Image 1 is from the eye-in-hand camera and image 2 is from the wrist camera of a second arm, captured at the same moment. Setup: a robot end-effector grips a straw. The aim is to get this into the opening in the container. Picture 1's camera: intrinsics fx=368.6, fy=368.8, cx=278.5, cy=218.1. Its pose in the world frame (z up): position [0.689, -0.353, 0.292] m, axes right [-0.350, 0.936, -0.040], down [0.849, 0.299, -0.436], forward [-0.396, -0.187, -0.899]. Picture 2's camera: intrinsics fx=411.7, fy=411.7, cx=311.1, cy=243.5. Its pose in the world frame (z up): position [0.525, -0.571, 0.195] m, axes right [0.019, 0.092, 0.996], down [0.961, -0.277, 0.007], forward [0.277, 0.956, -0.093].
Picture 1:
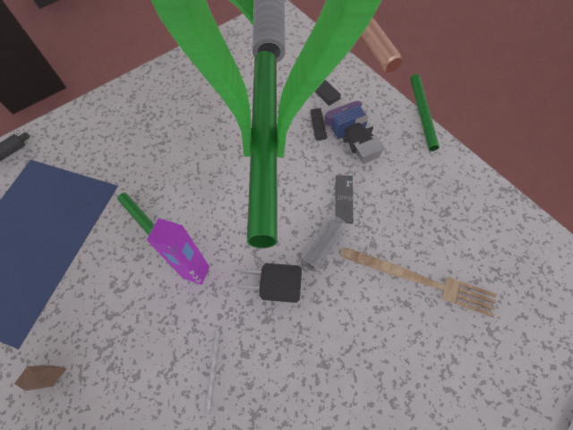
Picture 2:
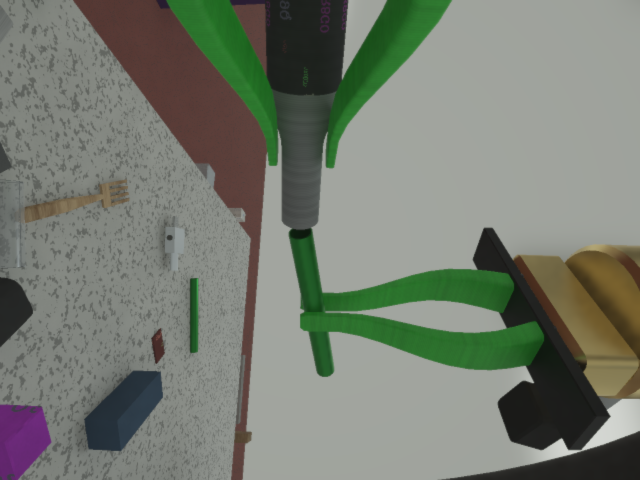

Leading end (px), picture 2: (300, 232)

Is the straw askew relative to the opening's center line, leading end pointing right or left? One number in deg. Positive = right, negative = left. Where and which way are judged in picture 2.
-10.1

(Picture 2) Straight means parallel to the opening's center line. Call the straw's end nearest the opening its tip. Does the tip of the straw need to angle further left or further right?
Further right
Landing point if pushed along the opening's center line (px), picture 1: (265, 51)
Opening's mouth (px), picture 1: (268, 52)
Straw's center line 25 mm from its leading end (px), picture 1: (264, 100)

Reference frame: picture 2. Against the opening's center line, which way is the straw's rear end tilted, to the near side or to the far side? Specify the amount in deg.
0.3° to the near side
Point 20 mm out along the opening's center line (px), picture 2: (298, 257)
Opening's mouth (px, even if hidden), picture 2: (299, 218)

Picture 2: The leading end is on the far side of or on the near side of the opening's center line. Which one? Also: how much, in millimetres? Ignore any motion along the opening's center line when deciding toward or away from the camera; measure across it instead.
1.5 mm to the near side

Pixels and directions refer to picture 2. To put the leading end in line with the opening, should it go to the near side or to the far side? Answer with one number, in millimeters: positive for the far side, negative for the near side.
+1.5
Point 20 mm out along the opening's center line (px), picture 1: (268, 88)
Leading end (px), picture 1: (265, 60)
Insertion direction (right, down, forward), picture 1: [0.00, -0.94, 0.35]
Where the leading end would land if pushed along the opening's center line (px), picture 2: (300, 220)
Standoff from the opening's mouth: 5.5 mm
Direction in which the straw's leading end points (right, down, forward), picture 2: [-0.13, -0.79, -0.59]
